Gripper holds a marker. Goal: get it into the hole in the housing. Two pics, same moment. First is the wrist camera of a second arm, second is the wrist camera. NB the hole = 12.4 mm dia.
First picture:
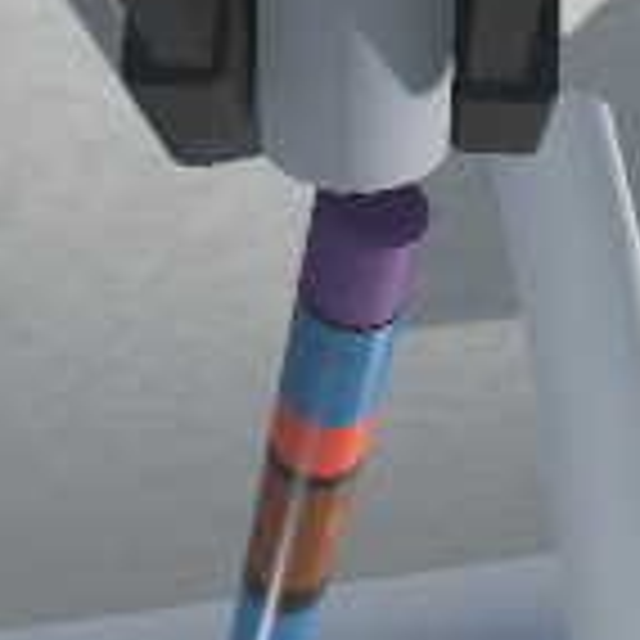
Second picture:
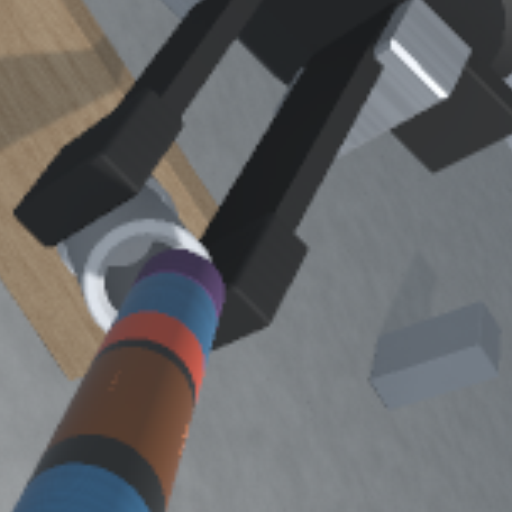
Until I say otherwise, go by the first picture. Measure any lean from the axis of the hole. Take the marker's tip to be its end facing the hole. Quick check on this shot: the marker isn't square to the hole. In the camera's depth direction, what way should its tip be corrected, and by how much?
Away from the camera, 12.7°
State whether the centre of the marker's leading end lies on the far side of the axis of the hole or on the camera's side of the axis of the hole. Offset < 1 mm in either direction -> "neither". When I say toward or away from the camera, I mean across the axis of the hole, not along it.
camera's side
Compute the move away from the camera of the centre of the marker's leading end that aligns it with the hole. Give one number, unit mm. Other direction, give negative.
+3.1
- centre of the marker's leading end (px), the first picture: (373, 199)
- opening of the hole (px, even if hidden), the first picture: (355, 141)
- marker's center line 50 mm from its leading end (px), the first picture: (310, 468)
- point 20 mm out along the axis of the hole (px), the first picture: (353, 299)
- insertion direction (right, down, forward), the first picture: [0.05, -0.83, -0.55]
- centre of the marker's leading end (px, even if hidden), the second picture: (180, 288)
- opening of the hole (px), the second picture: (149, 284)
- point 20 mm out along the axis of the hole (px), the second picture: (171, 321)
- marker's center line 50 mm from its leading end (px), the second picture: (130, 416)
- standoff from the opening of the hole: 4.8 mm
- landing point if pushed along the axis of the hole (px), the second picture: (175, 280)
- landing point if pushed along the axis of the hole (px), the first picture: (374, 159)
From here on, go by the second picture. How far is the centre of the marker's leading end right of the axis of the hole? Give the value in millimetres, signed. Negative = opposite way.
+3.6
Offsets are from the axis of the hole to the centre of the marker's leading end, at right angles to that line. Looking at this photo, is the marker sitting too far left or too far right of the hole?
It's sitting too far right.
